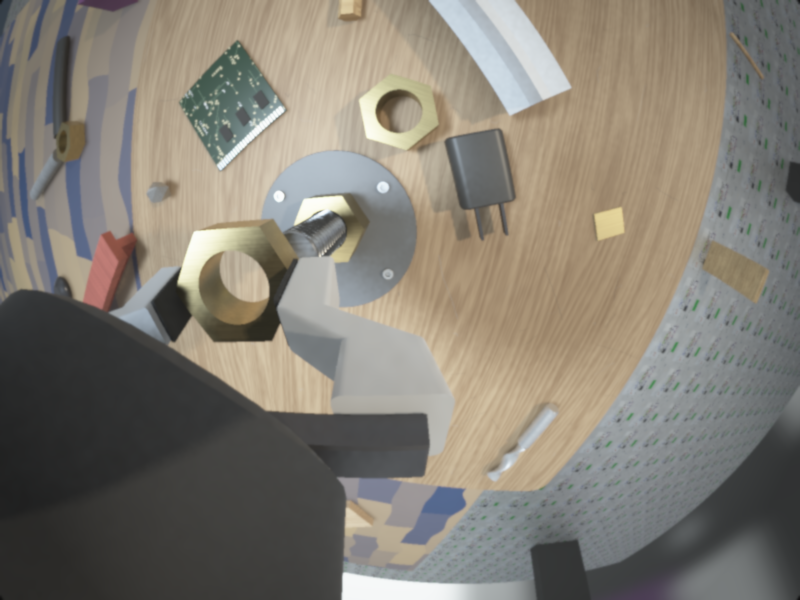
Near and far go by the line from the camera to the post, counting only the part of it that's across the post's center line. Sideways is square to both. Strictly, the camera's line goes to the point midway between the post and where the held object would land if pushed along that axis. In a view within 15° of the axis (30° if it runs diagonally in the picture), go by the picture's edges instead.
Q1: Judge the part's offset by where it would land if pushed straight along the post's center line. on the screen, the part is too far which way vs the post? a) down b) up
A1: b

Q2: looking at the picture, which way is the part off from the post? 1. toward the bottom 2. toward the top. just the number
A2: 2

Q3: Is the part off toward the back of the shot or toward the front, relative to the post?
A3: Toward the back

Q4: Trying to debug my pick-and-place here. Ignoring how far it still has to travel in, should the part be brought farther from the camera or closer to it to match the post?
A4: Closer

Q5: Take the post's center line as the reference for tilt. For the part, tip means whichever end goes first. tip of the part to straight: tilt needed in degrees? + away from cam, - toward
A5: -15°
